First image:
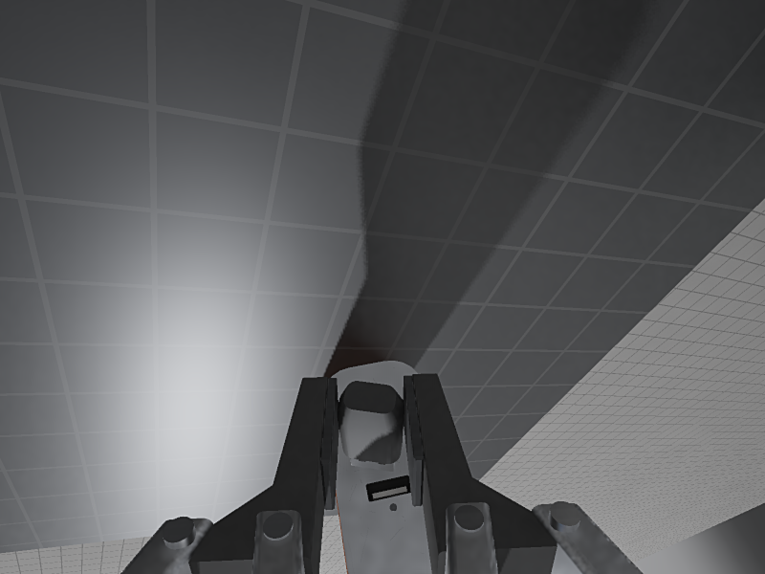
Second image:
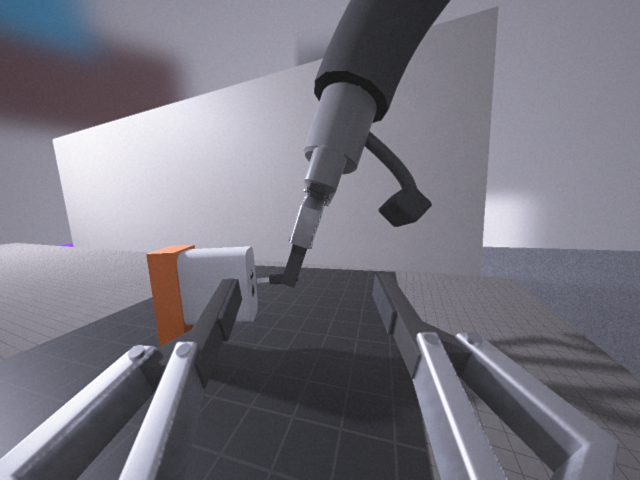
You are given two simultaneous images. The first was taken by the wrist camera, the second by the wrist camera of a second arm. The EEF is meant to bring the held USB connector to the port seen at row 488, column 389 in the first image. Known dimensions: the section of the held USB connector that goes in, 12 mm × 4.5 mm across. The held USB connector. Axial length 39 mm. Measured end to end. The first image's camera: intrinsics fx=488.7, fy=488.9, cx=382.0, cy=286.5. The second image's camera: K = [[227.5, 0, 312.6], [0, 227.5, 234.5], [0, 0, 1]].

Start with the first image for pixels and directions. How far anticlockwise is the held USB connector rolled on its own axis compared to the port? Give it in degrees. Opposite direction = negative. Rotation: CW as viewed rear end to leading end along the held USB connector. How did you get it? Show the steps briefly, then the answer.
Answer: Across its leading end, its midline runs from [352, 457] to [394, 464]
Matched to the port, that would run from [352, 465] to [394, 456]
So it's rolled about 21° clockwise
Answer: -21
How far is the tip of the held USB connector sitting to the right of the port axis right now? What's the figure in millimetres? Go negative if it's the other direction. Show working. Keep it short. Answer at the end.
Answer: Leading end at [373, 461], port at [389, 488]
Gap along the axis ≈ 4.8 mm
Pushed straight in, it lands at [374, 467]
Its miss has a component of 14.1 px to the left
Scale that way ≈ 3.54 px/mm
Offset = 14.1 / 3.54 = 4.0 mm
Answer: -4.0
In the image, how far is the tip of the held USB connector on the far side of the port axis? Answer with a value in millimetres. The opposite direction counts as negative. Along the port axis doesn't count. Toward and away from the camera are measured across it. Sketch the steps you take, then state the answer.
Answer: The first image: leading end at [373, 461], port at [389, 488]
The second image: leading end at [258, 281], port at [251, 275]
Let g be the gap along the axis, d the offset away from the first image's camera, and s the offset to the right in the first image
s ≈ -4.0 mm
In the first image it looks 7.1 mm out along the axis: 0.34 g + 0.94 d + 0.04 s = 7.1
In the second image it looks 5.8 mm out along the axis: 0.97 g + 0.03 d - 0.23 s = 5.8
Solving: g = 4.8 mm, d = 6.0 mm
Answer: 6.0
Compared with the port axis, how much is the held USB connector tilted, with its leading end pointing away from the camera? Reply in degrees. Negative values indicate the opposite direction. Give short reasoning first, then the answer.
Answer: Leading end at [373, 461]
30 mm back along its center line: [371, 414]
If it were straight, that would be at [369, 409]
The difference has a component of 5.3 px nearer to the camera
At about 3.93 px/mm, that's 5.3 / 3.93 = 1.3 mm
Its rear end leans asin(1.3 / 30) = 2° that way, so its leading end points further from the camera
Answer: 2
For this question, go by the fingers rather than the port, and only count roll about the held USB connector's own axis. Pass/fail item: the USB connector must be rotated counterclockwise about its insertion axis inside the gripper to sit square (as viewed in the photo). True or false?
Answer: True
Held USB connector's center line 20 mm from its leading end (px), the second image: [278, 279]
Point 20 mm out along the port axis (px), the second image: [272, 274]
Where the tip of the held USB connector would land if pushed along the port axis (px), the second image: [253, 281]
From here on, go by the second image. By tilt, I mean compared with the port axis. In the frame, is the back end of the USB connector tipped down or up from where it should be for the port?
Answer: up
